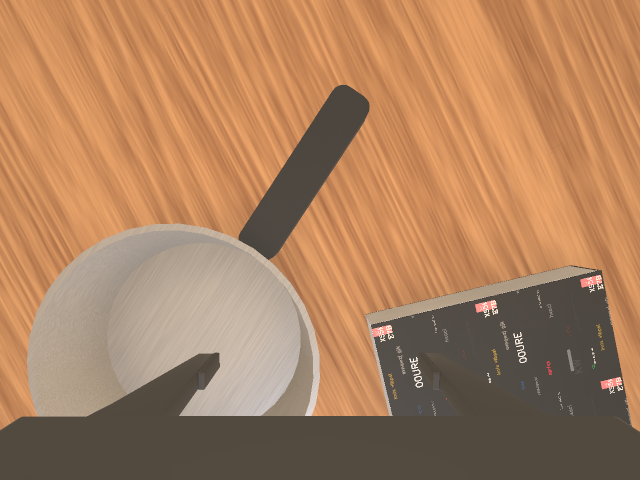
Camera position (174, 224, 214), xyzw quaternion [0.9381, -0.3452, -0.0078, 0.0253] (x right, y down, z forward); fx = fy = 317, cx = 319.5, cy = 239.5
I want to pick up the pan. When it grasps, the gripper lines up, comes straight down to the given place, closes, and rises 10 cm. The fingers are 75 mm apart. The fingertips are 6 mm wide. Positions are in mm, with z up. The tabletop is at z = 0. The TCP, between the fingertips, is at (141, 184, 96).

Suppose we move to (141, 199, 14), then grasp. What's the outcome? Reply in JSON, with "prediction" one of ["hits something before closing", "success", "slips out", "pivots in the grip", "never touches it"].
{"prediction": "pivots in the grip"}

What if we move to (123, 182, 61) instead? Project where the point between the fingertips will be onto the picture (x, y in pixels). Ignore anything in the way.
(293, 355)

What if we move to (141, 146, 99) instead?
(384, 437)

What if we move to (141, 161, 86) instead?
(356, 392)
